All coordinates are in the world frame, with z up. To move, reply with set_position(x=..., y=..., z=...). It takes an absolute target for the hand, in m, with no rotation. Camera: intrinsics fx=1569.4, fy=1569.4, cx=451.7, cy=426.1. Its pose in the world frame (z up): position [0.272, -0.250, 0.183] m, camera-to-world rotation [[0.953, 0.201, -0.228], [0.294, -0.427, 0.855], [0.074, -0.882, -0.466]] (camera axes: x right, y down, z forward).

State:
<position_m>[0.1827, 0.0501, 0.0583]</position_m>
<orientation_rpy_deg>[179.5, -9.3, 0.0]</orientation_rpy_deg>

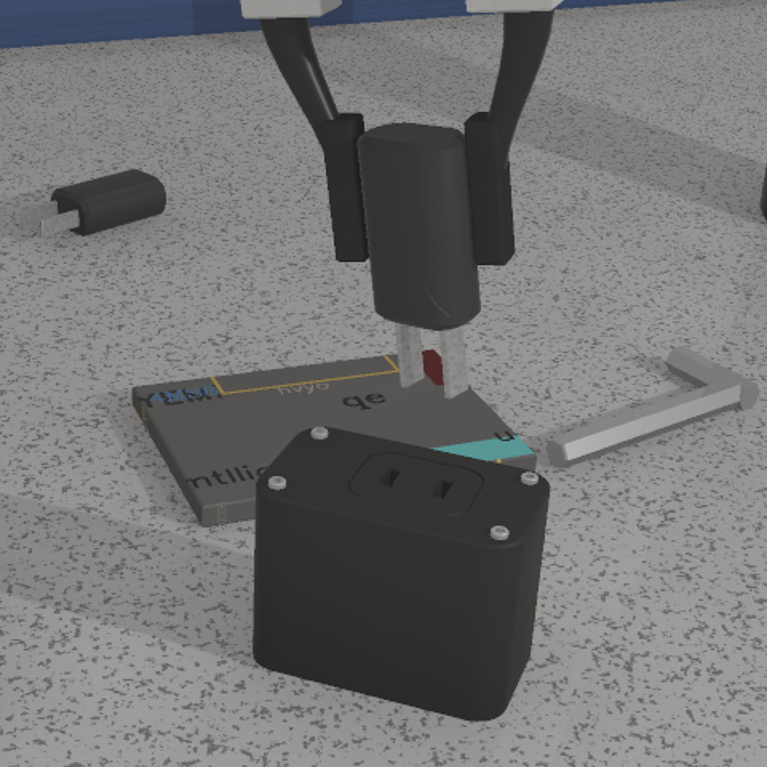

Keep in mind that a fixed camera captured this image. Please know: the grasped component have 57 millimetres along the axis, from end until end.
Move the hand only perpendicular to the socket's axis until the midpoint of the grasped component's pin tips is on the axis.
set_position(x=0.1798, y=0.0513, z=0.0583)
